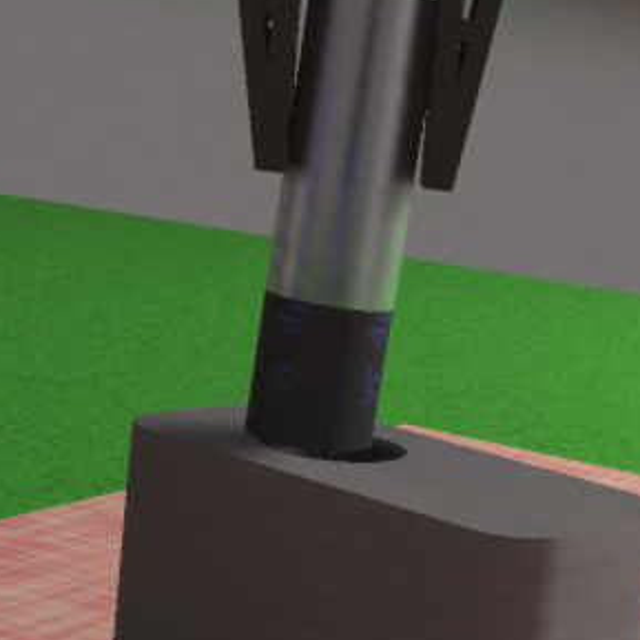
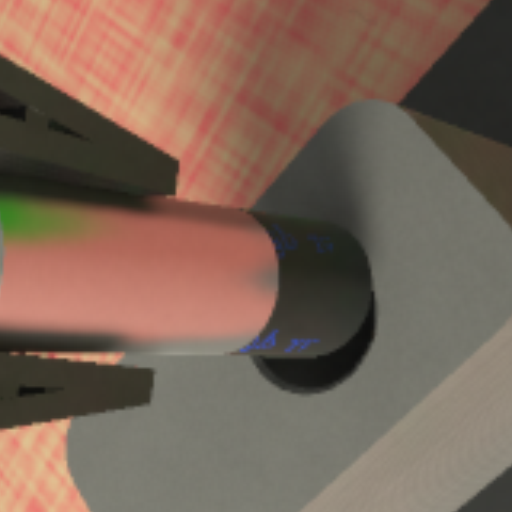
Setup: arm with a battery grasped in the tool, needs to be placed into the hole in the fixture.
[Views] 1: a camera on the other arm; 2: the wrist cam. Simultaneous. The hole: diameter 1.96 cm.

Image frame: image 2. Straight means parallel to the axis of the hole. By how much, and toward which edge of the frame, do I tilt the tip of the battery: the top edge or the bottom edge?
3° toward the bottom edge
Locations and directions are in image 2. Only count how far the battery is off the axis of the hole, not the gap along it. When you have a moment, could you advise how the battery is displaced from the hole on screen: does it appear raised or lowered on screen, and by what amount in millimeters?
Raised, 4 mm
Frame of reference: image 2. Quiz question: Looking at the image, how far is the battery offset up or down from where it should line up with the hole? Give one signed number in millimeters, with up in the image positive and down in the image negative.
+4 mm
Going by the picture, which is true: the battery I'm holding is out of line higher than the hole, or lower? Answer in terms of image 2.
higher
